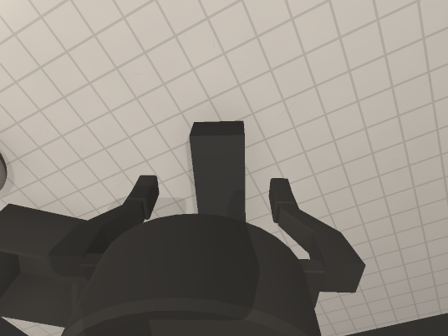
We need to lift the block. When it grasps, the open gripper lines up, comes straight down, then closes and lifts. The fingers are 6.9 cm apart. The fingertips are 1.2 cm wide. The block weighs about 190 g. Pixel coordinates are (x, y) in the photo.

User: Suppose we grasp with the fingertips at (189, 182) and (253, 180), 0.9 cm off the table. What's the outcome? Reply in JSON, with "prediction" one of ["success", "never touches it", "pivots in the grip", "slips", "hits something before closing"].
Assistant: {"prediction": "success"}
